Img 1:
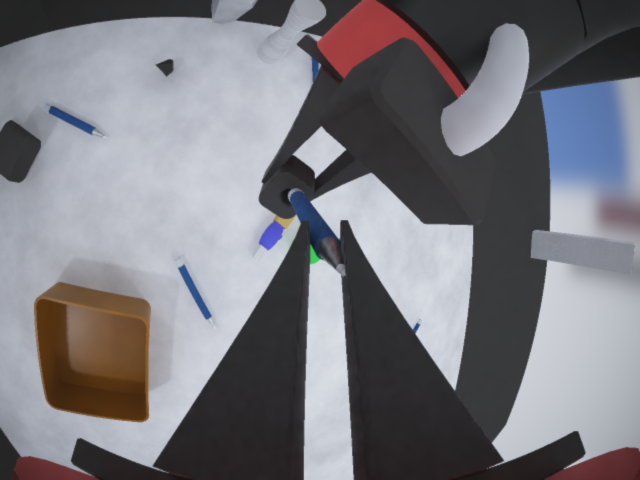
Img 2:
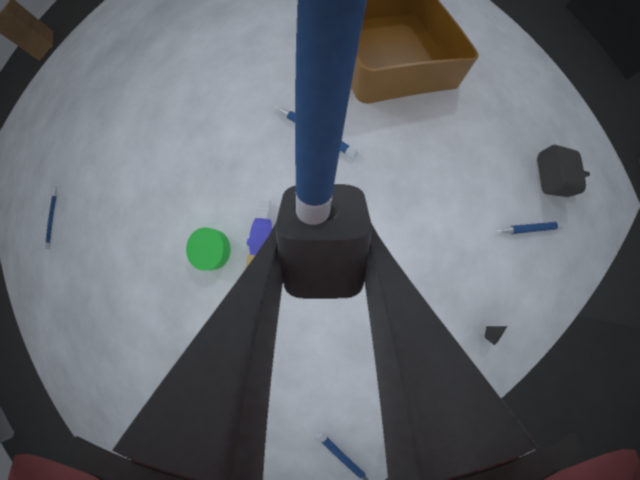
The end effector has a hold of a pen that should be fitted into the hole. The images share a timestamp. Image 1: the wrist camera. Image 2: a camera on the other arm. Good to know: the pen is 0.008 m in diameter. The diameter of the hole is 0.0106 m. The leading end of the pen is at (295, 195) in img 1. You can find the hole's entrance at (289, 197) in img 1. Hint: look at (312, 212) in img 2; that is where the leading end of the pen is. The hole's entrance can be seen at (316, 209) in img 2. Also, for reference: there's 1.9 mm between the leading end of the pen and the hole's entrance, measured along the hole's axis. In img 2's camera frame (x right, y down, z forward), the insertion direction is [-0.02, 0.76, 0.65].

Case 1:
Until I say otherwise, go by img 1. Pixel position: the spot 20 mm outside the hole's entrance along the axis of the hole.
(285, 221)

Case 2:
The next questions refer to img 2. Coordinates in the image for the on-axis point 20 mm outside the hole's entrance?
(315, 134)

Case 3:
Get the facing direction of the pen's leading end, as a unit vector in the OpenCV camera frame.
[-0.09, 0.42, 0.90]

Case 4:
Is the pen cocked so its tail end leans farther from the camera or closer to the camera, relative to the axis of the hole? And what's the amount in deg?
closer, 24°

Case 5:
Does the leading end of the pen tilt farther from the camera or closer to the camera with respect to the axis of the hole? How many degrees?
farther, 24°

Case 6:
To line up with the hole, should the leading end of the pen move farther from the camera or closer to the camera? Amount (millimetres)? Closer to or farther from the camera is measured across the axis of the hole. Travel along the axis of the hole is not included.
farther, 4.4 mm

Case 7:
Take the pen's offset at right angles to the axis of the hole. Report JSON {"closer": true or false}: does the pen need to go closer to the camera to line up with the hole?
{"closer": false}

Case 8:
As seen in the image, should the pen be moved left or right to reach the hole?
Right

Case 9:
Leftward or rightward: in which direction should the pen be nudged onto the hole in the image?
Rightward

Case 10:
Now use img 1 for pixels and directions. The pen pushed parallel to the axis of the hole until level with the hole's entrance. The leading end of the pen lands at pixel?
(295, 193)

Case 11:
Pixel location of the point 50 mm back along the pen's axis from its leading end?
(314, 225)

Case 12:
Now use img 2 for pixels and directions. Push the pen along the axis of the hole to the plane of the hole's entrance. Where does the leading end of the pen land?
(312, 218)

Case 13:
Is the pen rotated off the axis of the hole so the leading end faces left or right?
left
